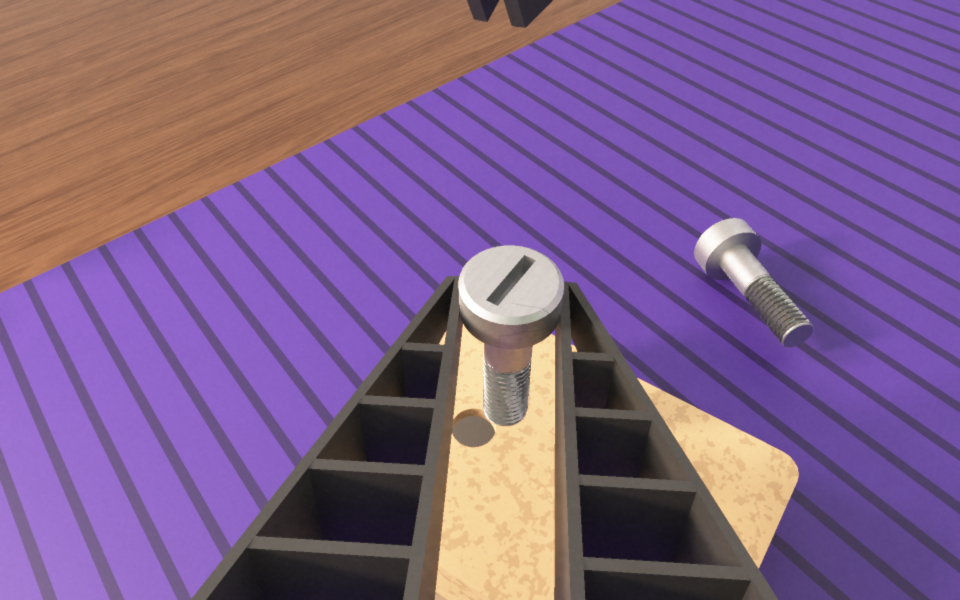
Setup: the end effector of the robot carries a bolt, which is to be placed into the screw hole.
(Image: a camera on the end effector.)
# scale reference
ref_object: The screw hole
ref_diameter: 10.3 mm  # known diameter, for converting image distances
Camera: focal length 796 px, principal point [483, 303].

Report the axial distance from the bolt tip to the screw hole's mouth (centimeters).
1.0
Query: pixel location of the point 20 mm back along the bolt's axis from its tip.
[507, 354]
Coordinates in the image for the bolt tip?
[505, 408]
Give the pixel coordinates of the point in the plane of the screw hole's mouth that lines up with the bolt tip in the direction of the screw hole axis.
[504, 431]
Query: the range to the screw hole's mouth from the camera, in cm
18.5 cm
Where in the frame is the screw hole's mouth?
[473, 427]
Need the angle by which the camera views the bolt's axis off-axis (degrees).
32
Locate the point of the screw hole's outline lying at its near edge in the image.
[472, 447]
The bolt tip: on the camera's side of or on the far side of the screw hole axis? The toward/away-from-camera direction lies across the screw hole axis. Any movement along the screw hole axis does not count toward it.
camera's side
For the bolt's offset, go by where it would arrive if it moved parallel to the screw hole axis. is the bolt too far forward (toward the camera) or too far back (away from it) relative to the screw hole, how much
too far forward, 1 mm
